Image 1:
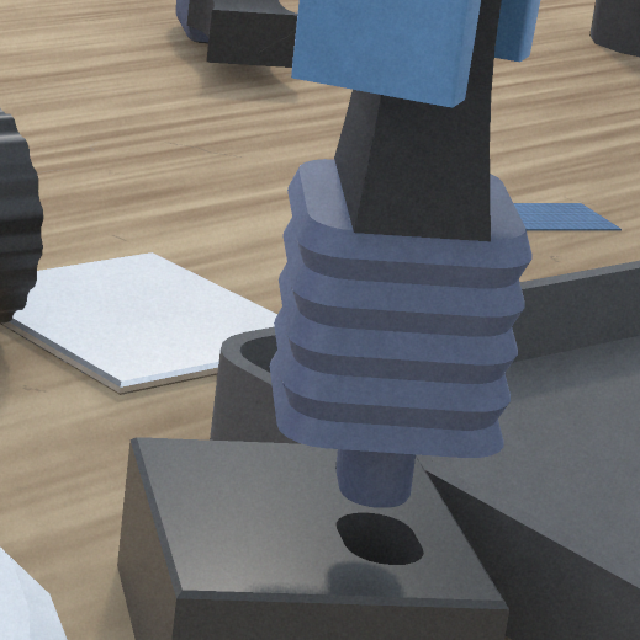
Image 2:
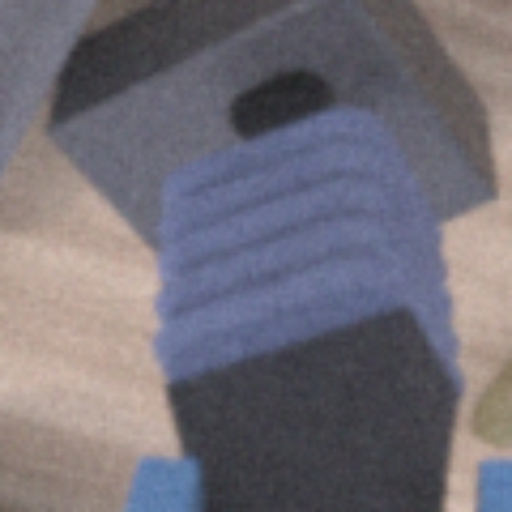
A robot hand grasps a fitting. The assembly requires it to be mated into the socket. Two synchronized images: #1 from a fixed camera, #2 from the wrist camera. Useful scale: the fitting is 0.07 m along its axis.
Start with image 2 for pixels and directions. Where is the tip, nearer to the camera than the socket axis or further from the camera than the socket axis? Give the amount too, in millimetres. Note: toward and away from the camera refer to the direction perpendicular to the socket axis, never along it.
Further, 0.9 mm
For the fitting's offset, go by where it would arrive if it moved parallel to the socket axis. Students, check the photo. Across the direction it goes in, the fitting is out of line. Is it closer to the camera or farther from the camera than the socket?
Farther
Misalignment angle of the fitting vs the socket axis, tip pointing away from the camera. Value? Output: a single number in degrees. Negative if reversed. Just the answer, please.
0
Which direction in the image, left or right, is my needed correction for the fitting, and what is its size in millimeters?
Left, 2.1 mm
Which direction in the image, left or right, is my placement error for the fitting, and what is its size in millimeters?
Right, 2.1 mm
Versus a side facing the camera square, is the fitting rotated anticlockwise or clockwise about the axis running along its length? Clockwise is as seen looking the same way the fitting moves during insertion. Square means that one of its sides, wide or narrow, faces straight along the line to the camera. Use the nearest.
Anticlockwise
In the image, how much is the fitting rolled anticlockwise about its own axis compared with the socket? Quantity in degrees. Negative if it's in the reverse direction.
-8
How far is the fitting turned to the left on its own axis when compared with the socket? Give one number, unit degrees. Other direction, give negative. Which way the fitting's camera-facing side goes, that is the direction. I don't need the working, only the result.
-8
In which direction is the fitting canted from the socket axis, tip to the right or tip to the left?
Left
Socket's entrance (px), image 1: (379, 538)
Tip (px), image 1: (372, 483)
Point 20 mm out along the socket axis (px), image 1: (406, 358)
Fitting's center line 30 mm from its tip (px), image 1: (407, 204)
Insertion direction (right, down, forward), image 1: [-0.07, 0.94, 0.34]
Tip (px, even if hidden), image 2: (301, 157)
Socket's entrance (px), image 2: (282, 108)
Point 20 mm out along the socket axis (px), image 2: (276, 240)
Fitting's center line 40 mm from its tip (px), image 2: (318, 477)
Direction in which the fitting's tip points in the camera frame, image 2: [-0.07, -0.56, 0.82]
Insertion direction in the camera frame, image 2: [-0.02, -0.56, 0.83]
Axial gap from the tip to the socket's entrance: 6.7 mm
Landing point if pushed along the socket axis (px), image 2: (302, 116)
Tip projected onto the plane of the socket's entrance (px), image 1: (363, 542)
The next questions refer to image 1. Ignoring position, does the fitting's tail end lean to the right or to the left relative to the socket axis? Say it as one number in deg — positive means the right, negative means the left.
-1
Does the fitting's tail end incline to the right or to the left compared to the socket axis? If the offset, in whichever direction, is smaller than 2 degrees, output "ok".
ok
